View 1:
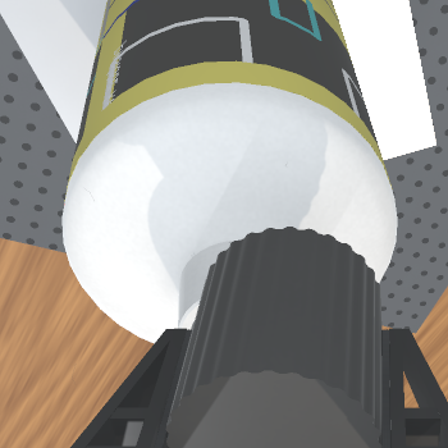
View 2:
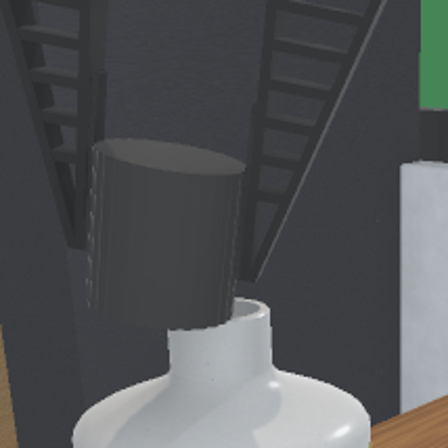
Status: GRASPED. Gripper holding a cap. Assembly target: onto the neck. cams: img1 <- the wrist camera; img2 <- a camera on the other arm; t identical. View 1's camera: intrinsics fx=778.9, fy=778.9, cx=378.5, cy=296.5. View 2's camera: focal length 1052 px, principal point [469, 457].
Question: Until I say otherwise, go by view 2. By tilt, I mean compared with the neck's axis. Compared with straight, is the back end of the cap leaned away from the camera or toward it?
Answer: Toward the camera

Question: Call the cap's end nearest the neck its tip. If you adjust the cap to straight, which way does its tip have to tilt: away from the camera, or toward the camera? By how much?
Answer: Toward the camera, 5 degrees

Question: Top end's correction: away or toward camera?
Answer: away

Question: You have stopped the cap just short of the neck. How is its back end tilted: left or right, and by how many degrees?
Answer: Right, 9°

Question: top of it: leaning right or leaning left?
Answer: right

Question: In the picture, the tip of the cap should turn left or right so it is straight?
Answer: right

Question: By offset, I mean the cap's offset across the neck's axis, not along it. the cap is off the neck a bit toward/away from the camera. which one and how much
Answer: toward, 5.8 mm

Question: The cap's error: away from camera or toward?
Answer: Toward the camera.

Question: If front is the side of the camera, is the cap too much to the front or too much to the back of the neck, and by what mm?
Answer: Too much to the front, 5.8 mm.

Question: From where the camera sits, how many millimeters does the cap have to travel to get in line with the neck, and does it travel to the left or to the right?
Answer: 9.6 mm, to the right
